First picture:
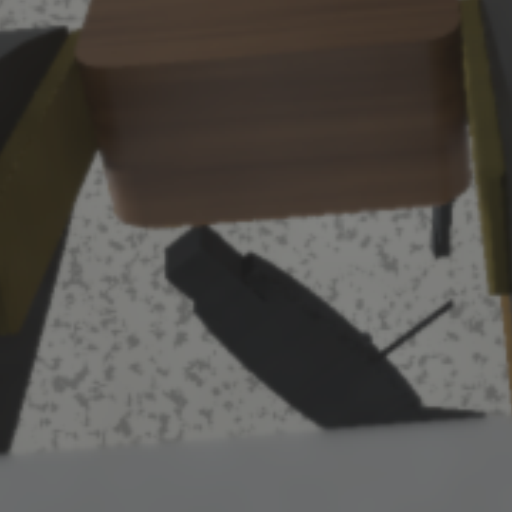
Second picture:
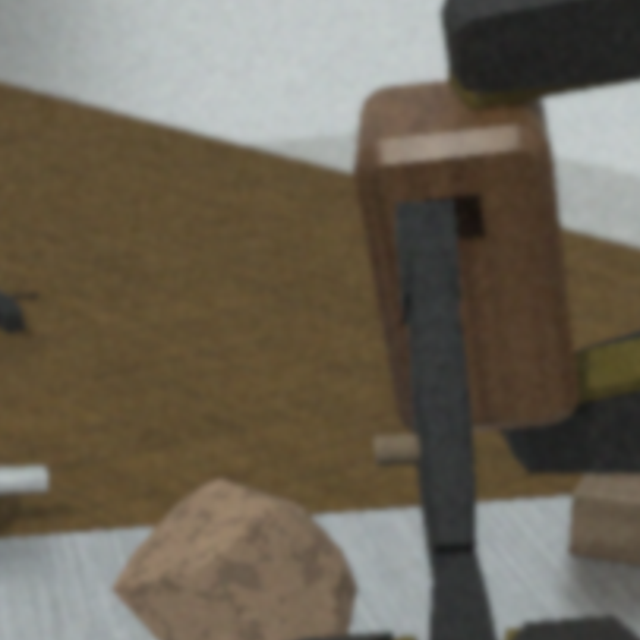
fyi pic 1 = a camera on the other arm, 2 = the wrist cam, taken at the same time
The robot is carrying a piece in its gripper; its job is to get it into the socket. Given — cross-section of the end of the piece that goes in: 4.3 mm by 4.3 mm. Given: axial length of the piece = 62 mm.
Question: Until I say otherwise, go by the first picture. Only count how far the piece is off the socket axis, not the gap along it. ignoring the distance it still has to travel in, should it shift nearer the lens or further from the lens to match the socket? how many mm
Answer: nearer the lens, 3 mm
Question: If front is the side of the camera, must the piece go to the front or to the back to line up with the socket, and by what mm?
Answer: To the front, 3 mm.
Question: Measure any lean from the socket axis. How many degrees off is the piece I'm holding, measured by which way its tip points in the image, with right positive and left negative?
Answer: -33°
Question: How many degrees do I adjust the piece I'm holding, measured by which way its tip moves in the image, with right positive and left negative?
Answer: 33°
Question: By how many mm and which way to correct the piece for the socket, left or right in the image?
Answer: 4 mm right
